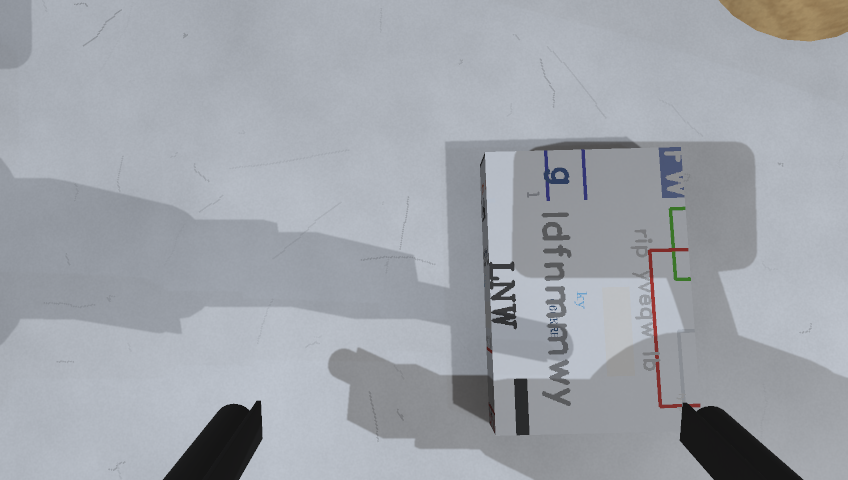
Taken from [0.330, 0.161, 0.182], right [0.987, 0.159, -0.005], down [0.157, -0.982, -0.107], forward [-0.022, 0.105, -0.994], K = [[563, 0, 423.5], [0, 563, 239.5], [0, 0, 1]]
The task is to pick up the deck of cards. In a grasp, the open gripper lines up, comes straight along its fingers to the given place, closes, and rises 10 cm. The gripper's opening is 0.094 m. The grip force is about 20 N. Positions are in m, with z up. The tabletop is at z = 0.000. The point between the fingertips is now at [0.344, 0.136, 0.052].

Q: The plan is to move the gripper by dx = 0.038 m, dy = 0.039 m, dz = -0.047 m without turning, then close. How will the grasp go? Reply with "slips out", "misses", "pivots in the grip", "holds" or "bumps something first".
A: holds

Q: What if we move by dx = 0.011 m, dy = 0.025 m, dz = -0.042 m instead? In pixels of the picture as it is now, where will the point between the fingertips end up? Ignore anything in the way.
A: [507, 313]

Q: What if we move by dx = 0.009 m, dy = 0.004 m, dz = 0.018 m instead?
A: [526, 429]

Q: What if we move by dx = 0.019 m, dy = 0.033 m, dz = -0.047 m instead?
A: [536, 291]
